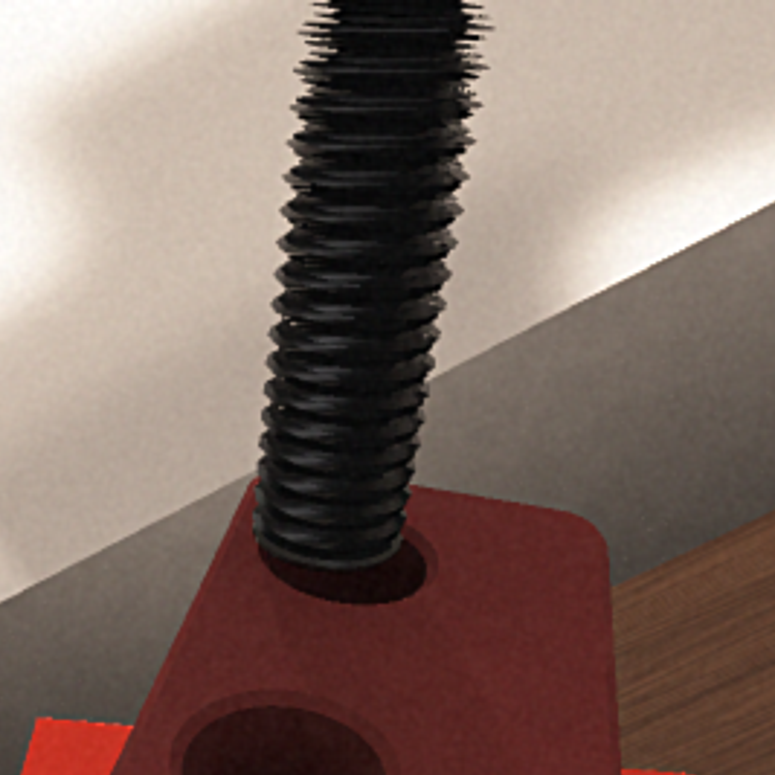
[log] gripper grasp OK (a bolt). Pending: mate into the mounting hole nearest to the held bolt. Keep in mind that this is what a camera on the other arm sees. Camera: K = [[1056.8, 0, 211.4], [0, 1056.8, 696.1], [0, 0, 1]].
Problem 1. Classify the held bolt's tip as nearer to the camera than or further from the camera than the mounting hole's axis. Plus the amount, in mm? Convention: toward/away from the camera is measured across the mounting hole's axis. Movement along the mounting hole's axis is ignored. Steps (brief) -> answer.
Leading end at (325, 539), mounting hole at (348, 552)
Gap along the axis ≈ 0.8 mm
Pushed straight in, it lands at (324, 545)
Its miss has a component of 3.4 px further from the camera
Scale that way ≈ 5.09 px/mm
Offset = 3.4 / 5.09 = 0.7 mm
Final answer: 0.7 mm further
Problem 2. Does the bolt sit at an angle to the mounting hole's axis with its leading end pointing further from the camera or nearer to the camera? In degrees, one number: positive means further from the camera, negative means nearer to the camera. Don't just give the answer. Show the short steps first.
If it were straight, the bolt would be seen about 59° from end-on
It's seen about 64° from end-on
Its back end leans 64 - 59 = 5° further from the camera, so its leading end points nearer to the camera
Final answer: -5
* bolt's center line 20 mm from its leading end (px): (351, 347)
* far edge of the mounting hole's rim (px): (353, 512)
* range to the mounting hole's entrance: 11.2 cm
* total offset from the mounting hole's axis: 2.6 mm
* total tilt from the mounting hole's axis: 5°
